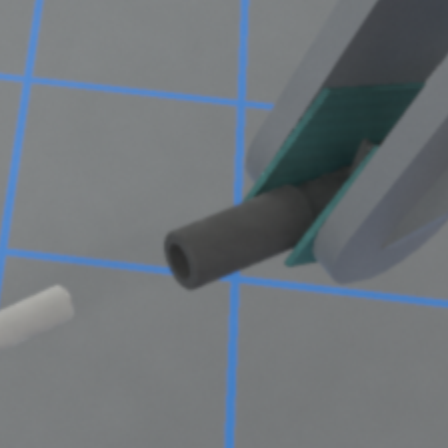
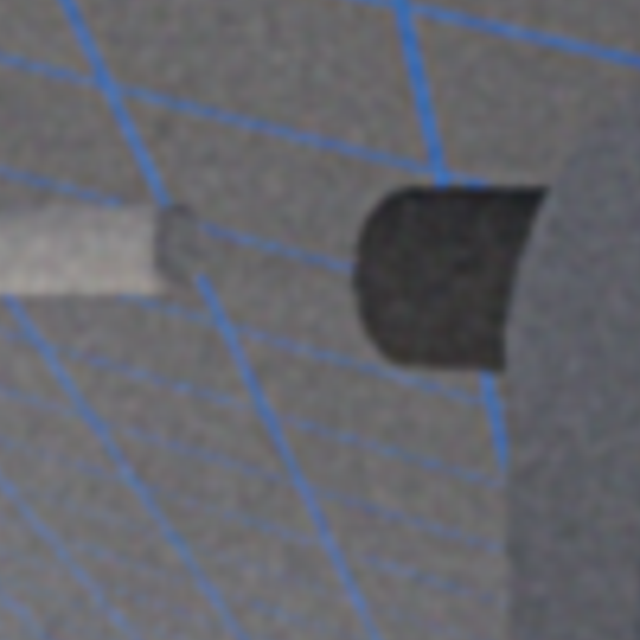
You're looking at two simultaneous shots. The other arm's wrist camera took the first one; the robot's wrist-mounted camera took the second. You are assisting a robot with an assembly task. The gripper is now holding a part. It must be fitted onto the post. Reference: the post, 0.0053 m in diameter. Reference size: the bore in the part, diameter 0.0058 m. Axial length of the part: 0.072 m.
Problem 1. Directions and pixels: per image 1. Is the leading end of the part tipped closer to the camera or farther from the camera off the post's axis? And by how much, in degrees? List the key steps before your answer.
Leading end at (179, 261)
20 mm back along its center line: (292, 215)
If it were straight, that would be at (289, 211)
The difference has a component of 1.5 px closer to the camera
At about 3.46 px/mm, that's 1.5 / 3.46 = 0.4 mm
Its back end leans asin(0.4 / 20) = 1° that way, so its leading end points farther from the camera
Answer: Farther, 1°

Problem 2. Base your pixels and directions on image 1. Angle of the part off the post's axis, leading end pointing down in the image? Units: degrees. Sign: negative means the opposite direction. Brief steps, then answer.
Leading end at (179, 261)
20 mm back along its center line: (292, 215)
If it were straight, that would be at (289, 211)
The difference has a component of 5.1 px down in the image
At about 6.59 px/mm, that's 5.1 / 6.59 = 0.8 mm
Its back end leans asin(0.8 / 20) = 2° that way, so its leading end points up in the image
Answer: -2

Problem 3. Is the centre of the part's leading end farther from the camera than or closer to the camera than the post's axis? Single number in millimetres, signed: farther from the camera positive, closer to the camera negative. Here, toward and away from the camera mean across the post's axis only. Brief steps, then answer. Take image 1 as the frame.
Image 1: leading end at (179, 261), post at (66, 300)
Image 2: leading end at (406, 275), post at (178, 249)
Let g be the gap along the axis, d the offset away from image 1's camera, and s the offset downward in image 1
s ≈ 1.6 mm
In image 1 it looks 17.6 mm out along the axis: 0.94 g - 0.35 d = 17.6
In image 2 it looks 1.5 mm across the axis (down is positive): -1.0 d - 0.05 s = 1.5
Solving: g = 18.1 mm, d = -1.6 mm
Answer: -1.6

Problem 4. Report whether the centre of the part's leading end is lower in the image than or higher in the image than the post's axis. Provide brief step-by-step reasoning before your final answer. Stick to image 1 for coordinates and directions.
Leading end at (179, 261), post at (66, 300)
Gap along the axis ≈ 18.1 mm
Pushed straight on, it lands at (75, 309)
Its miss has a component of 11.2 px down in the image
Scale that way ≈ 6.9 px/mm
Offset = 11.2 / 6.9 = 1.6 mm
Answer: Lower

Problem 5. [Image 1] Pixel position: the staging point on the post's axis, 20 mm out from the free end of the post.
(181, 248)

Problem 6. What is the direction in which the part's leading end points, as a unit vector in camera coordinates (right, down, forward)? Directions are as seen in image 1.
[-0.90, 0.37, -0.24]

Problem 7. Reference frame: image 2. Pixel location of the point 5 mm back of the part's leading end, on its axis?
(474, 277)

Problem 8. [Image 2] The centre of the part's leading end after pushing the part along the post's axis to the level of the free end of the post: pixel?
(199, 275)

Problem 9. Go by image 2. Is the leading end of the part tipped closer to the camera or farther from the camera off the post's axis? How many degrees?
Closer, 2°
